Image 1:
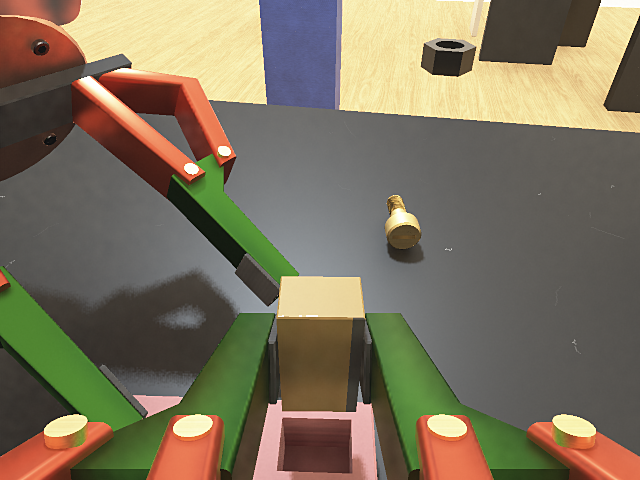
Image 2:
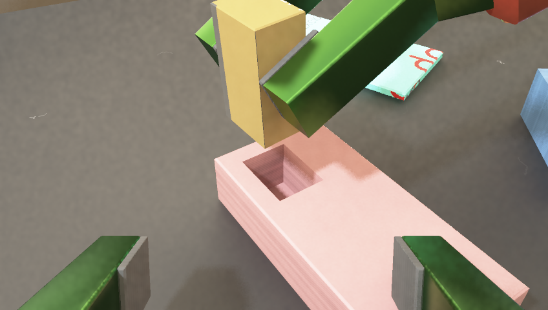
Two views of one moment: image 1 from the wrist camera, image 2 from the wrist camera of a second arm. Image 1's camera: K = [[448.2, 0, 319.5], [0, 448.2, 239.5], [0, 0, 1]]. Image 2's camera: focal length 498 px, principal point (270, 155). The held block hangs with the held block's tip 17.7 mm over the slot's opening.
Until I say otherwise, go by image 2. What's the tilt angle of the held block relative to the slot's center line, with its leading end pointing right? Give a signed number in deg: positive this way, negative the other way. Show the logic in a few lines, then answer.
Leading end at (265, 122)
30 mm back along its center line: (256, 7)
If it were straight, that would be at (263, 6)
The difference has a component of 7.0 px left
At about 4.81 px/mm, that's 7.0 / 4.81 = 1.5 mm
Its upper end leans asin(1.5 / 30) = 3° that way, so its leading end points right
Answer: 3
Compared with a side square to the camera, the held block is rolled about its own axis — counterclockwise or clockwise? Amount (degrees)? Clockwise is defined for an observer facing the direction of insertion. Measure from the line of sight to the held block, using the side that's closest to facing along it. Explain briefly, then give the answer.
Across its leading end, its midline runs from (244, 132) to (285, 112)
Square to the camera, that would run from (240, 124) to (290, 120)
So it's rolled about 32° counterclockwise
Answer: counterclockwise, 32 degrees
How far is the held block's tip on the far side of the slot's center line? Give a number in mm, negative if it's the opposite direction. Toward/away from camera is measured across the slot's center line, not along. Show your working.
Image 2: leading end at (265, 122), slot at (281, 170)
Image 1: leading end at (319, 389), slot at (315, 444)
Let g be the gap along the axis, d the offset away from image 2's camera, and s the offset to the right in image 2
s ≈ -4.1 mm
In image 2 it looks 11.9 mm out along the axis: 0.75 g + 0.67 d + 0.01 s = 11.9
In image 1 it looks 12.0 mm out along the axis: 0.45 g - 0.53 d - 0.71 s = 12.0
Solving: g = 17.8 mm, d = -2.1 mm
Answer: -2.1
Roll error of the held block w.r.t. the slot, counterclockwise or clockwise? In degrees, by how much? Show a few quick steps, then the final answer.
Across its leading end, its midline runs from (244, 132) to (285, 112)
Matched to the slot, that would run from (244, 132) to (286, 113)
So it's rolled about 2° counterclockwise
Answer: counterclockwise, 2 degrees
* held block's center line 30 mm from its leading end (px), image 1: (320, 296)
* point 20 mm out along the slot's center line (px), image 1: (315, 400)
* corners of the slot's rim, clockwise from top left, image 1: (282, 417), (351, 419), (352, 473), (276, 470)
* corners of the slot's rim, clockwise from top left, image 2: (242, 161), (283, 144), (323, 180), (279, 201)
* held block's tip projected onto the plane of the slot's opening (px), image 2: (266, 175)
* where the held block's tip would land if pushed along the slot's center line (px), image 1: (319, 427)
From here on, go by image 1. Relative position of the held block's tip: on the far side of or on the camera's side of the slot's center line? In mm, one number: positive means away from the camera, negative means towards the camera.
4.4
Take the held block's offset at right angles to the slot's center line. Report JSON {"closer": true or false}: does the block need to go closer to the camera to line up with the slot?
{"closer": true}
